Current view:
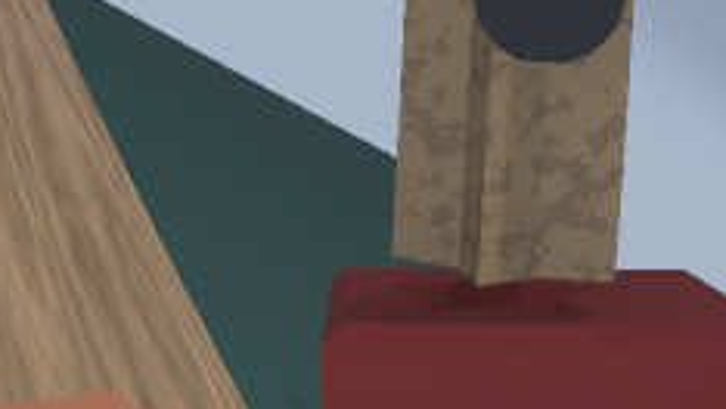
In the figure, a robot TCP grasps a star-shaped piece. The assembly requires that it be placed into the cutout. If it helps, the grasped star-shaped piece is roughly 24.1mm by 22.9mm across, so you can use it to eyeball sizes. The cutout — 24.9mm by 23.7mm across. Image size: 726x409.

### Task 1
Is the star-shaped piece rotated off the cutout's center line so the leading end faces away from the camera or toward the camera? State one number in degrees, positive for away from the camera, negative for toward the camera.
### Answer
3
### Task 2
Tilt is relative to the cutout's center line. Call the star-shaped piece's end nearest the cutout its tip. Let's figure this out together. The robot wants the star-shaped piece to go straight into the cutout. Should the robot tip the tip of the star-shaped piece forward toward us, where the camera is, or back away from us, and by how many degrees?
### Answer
Forward toward us, 3 degrees.
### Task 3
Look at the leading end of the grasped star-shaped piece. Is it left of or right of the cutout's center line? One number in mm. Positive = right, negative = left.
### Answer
2
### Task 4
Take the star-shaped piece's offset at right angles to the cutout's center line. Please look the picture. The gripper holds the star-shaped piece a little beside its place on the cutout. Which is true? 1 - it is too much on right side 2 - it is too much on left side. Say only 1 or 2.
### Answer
1
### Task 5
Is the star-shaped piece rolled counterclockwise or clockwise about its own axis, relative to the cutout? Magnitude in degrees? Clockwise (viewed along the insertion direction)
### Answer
Counterclockwise, 15 degrees
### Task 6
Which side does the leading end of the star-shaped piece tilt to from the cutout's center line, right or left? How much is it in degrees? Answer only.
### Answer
Left, 2 degrees
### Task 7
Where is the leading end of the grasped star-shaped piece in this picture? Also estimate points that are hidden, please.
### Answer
[509, 262]
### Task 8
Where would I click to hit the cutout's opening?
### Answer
[490, 293]
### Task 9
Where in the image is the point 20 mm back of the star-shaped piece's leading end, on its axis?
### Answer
[521, 76]
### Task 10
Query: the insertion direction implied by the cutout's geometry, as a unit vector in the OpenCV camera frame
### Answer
[-0.02, 1.00, 0.03]
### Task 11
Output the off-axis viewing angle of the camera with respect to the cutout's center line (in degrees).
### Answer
79 degrees
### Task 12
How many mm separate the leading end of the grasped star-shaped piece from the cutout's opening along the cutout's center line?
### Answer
3 mm
